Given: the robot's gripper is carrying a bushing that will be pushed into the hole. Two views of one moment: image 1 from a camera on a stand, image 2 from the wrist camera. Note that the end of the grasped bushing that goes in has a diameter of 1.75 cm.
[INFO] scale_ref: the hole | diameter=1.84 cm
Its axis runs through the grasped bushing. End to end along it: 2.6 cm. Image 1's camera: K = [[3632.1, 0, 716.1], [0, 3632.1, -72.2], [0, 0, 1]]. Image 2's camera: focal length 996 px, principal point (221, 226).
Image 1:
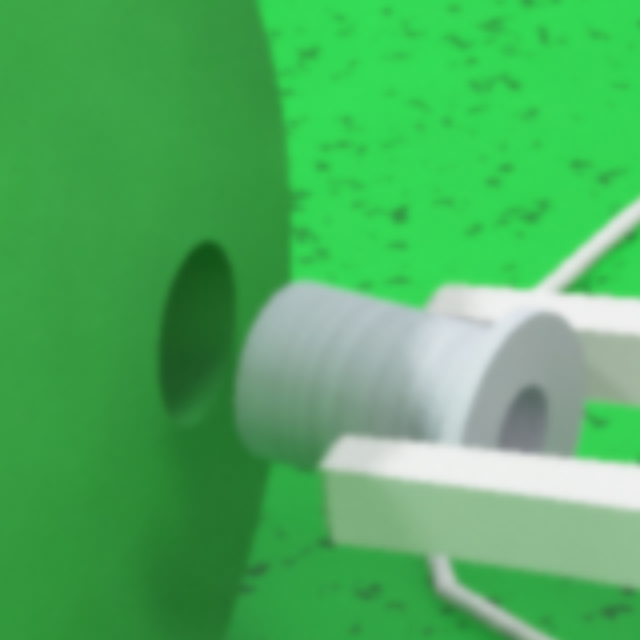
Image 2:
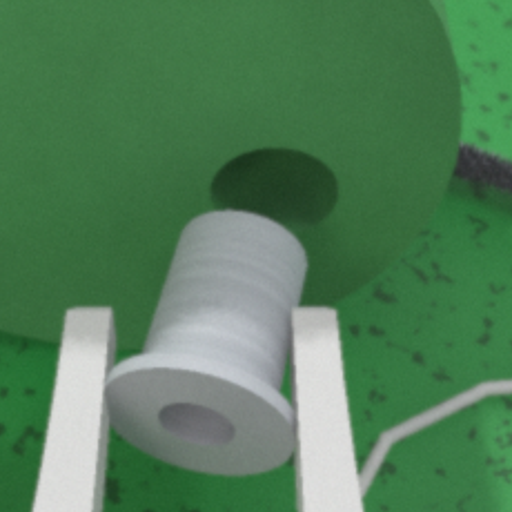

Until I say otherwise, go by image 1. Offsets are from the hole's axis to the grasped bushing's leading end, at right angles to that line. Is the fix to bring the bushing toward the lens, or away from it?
Away from the lens, 3.7 mm.
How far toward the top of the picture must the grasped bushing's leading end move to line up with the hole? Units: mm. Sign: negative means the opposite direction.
2.4
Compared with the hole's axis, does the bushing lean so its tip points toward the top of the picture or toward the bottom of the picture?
up
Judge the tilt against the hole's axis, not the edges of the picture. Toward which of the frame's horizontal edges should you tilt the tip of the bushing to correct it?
Toward the bottom edge
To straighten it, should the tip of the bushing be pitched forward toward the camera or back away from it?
The tip should be pitched forward toward the camera.
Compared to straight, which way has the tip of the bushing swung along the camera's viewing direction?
Away from the camera
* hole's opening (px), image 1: (197, 333)
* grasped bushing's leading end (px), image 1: (287, 370)
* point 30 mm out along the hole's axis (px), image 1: (484, 370)
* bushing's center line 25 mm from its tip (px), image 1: (509, 430)
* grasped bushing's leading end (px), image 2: (242, 255)
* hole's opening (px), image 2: (274, 193)
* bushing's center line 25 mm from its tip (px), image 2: (199, 414)
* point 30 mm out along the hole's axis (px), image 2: (276, 372)
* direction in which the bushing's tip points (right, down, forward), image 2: [0.22, -0.74, 0.63]
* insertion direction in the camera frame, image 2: [0.02, -0.75, 0.66]
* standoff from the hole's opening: 11.4 mm
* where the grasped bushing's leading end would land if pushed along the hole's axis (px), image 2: (243, 193)
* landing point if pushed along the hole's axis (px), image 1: (179, 355)
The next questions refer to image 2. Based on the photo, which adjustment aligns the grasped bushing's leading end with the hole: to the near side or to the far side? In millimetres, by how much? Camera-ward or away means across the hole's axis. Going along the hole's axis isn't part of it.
far side, 0.1 mm
